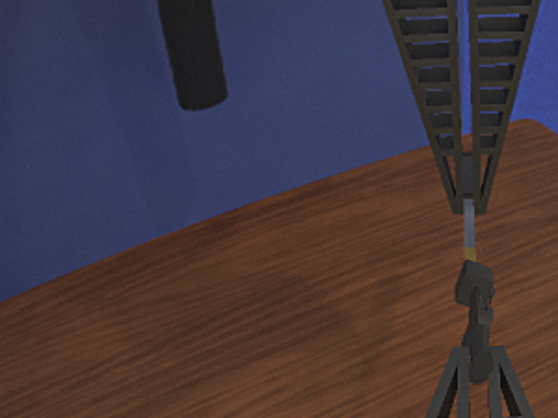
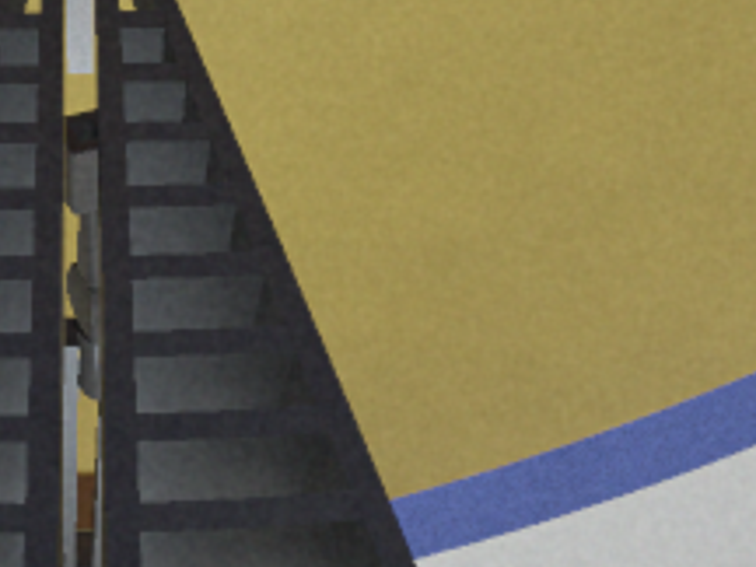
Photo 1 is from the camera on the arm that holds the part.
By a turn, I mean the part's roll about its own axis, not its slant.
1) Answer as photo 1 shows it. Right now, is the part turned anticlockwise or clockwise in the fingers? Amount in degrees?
21° clockwise
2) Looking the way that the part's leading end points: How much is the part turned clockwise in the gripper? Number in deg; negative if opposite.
21
